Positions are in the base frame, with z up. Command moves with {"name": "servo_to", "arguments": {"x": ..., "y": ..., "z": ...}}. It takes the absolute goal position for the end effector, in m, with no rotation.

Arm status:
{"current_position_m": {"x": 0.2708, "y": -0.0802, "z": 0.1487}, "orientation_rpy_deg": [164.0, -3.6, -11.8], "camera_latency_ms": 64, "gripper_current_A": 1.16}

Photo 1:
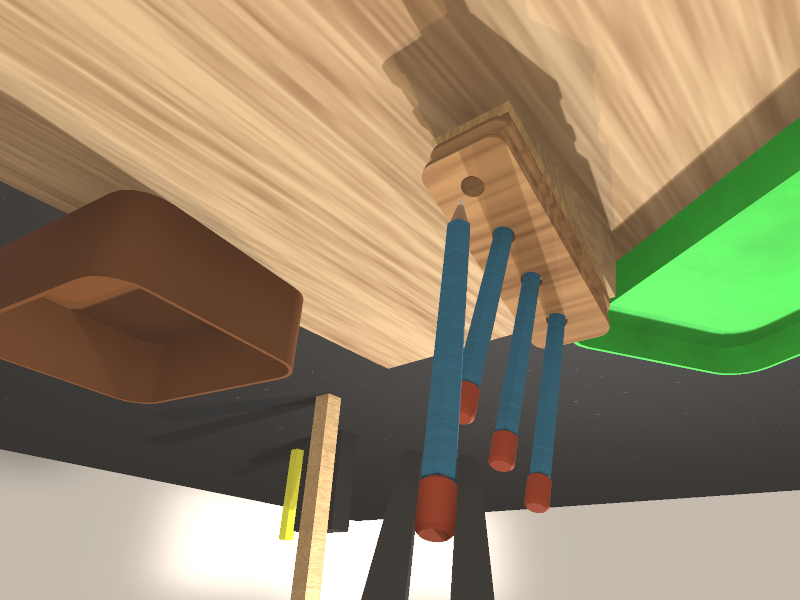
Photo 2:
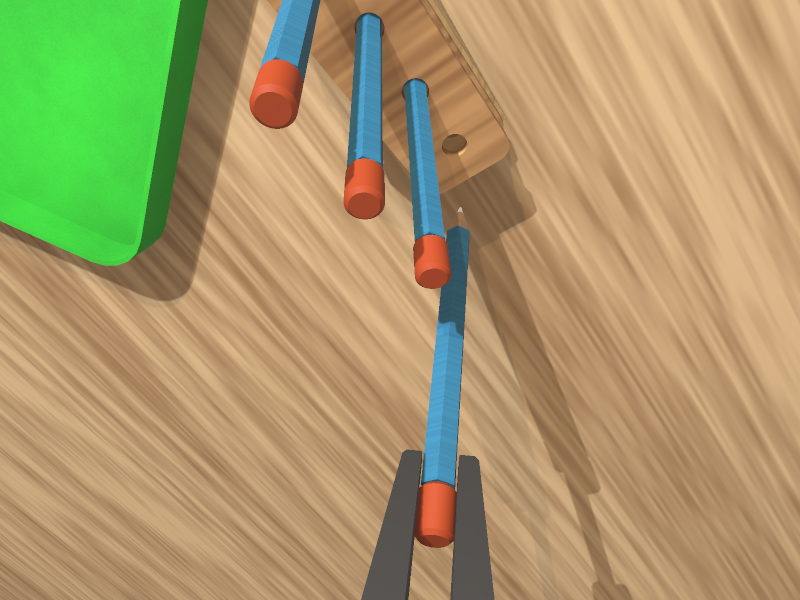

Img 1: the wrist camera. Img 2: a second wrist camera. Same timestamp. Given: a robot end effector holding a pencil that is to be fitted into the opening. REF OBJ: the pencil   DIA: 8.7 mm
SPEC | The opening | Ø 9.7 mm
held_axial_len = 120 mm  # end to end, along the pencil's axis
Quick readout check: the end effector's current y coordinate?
-0.0802
